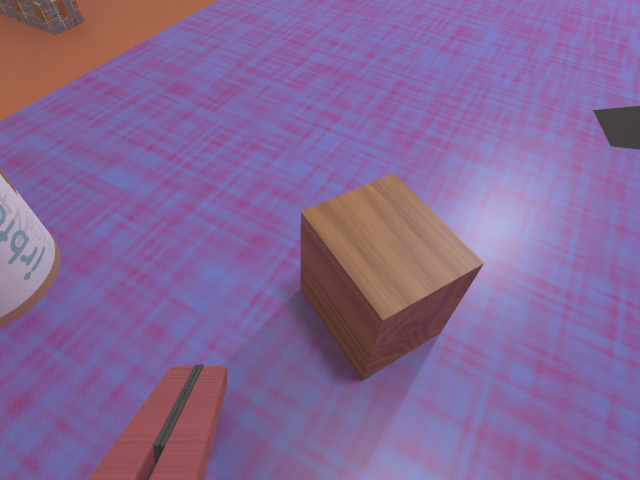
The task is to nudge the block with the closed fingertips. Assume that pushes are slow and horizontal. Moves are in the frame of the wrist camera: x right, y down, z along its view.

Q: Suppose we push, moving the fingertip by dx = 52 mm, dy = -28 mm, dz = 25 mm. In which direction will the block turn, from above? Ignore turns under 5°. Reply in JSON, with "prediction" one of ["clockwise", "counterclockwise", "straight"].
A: {"prediction": "clockwise"}

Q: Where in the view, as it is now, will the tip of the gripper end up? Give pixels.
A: [362, 273]

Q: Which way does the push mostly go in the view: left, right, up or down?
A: right
